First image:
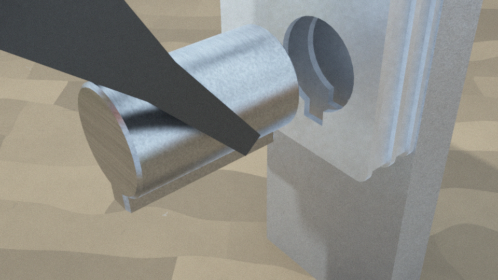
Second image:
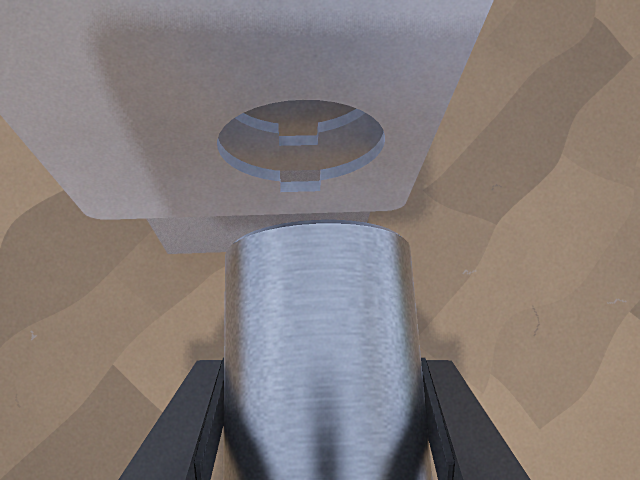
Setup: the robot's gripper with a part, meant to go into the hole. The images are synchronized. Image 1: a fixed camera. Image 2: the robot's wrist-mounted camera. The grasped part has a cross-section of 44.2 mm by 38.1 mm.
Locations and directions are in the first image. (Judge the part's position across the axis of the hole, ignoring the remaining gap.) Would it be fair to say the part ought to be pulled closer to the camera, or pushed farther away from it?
pushed

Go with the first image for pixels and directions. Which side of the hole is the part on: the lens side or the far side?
the lens side
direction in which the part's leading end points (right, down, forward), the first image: [0.78, -0.38, 0.50]
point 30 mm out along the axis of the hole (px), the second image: (307, 269)
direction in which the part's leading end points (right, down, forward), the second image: [-0.04, -0.94, 0.33]
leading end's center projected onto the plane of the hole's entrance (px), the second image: (311, 132)
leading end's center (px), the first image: (264, 75)

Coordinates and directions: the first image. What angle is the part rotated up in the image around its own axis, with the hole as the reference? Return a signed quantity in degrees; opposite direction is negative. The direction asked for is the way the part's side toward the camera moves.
2.7

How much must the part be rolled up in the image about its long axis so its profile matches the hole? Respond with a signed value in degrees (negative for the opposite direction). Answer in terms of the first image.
-2.7
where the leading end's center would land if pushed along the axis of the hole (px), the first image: (321, 52)
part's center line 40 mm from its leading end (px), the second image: (326, 454)
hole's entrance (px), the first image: (316, 65)
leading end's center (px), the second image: (317, 250)

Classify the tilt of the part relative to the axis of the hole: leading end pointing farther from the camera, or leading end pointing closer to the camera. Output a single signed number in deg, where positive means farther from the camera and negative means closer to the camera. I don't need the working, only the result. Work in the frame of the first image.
-0.8
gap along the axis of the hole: 28 mm
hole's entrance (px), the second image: (301, 146)

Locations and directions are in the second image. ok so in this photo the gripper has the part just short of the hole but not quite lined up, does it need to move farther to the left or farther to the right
farther to the left

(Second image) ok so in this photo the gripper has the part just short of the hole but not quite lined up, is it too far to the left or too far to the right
too far to the right

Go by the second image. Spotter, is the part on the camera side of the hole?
Yes

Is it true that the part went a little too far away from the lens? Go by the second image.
No
